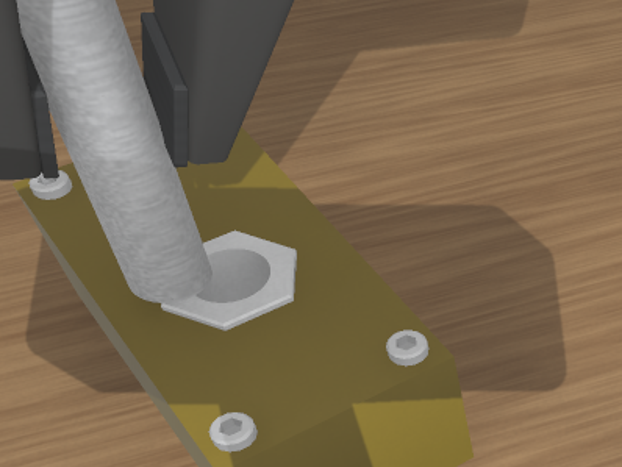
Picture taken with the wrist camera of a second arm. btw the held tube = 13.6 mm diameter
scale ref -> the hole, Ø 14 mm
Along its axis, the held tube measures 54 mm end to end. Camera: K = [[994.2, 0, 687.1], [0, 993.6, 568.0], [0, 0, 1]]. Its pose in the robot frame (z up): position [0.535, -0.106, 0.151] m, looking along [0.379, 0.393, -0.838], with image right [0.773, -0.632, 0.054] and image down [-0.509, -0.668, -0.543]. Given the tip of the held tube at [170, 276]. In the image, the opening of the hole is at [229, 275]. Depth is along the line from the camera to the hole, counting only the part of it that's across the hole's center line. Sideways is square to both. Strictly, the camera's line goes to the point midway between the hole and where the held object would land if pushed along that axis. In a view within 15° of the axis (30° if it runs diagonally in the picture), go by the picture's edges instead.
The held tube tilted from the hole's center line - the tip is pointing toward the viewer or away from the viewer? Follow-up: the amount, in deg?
0.3° toward

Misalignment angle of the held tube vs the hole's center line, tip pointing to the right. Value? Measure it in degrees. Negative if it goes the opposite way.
-3.2

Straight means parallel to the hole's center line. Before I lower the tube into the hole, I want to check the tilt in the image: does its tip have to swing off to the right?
Yes

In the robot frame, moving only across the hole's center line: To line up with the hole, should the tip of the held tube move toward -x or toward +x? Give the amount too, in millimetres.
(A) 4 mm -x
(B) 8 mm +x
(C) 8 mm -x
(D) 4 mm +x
B

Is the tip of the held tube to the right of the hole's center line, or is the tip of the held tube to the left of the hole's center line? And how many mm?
9 mm left

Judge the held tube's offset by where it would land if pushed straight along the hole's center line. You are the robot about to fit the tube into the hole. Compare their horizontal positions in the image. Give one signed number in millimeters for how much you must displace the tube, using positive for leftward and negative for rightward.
-9 mm

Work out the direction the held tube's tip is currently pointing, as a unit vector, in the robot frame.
[-0.06, 0.00, -1.00]

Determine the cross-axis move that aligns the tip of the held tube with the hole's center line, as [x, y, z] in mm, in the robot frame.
[8.3, -4.8, 0.0]

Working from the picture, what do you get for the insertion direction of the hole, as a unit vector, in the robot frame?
[0.00, 0.00, -1.00]

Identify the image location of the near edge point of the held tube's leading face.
[180, 300]

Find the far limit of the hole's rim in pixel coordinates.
[217, 251]

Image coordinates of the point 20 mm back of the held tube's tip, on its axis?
[129, 173]

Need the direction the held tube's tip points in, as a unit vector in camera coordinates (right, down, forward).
[-0.10, 0.57, 0.82]

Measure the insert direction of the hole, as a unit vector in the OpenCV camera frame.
[-0.05, 0.54, 0.84]

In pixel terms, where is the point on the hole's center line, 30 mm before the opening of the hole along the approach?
[162, 117]

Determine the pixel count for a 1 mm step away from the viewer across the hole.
3.8

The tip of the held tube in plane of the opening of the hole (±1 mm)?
Yes

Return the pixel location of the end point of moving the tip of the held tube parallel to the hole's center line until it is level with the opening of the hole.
[171, 278]

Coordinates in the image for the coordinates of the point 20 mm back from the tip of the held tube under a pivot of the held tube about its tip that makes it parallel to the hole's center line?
[121, 175]

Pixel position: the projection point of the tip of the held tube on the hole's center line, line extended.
[228, 272]

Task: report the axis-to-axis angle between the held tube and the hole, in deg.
3.2
